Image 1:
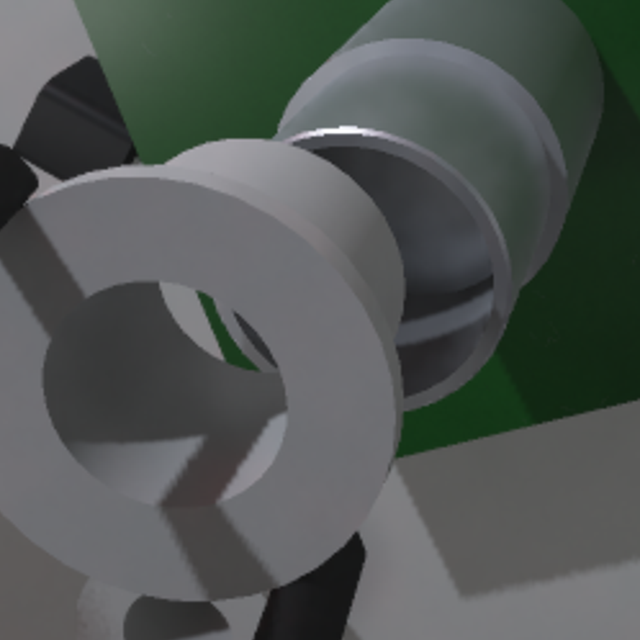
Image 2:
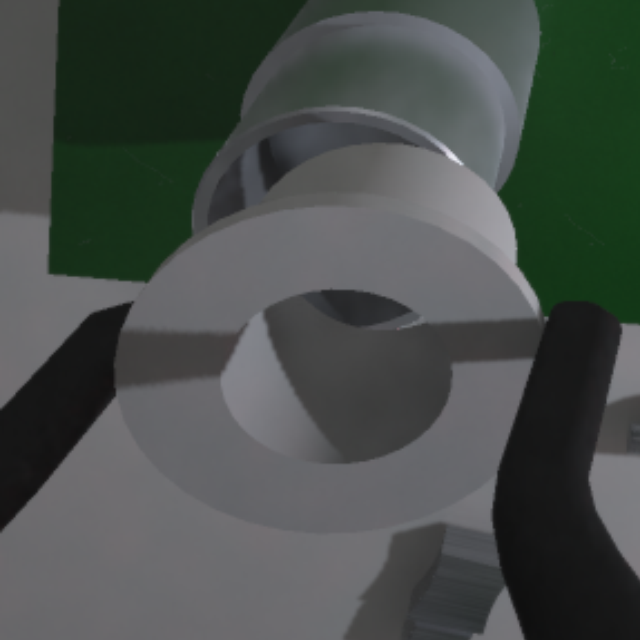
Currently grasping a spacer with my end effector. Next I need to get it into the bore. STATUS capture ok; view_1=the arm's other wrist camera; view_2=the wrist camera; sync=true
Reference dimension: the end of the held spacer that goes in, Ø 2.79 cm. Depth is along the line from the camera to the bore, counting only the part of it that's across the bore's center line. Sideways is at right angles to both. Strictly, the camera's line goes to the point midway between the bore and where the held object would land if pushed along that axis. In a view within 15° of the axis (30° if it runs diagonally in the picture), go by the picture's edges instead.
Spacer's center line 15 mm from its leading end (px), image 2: (346, 359)
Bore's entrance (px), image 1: (356, 276)
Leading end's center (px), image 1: (260, 276)
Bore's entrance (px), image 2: (340, 229)
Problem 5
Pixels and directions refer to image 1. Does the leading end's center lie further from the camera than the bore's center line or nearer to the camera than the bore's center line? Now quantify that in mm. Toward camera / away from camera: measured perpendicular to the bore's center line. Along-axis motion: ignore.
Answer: Nearer, 0.5 mm
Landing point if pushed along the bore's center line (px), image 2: (402, 205)
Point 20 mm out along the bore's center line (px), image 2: (282, 359)
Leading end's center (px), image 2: (384, 254)
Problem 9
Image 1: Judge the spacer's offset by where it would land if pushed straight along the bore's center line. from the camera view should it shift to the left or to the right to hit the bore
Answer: to the right
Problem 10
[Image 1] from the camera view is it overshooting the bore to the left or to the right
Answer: to the left
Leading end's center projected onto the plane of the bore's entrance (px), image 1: (297, 229)
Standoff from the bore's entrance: 8.6 mm
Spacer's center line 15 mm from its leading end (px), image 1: (179, 377)
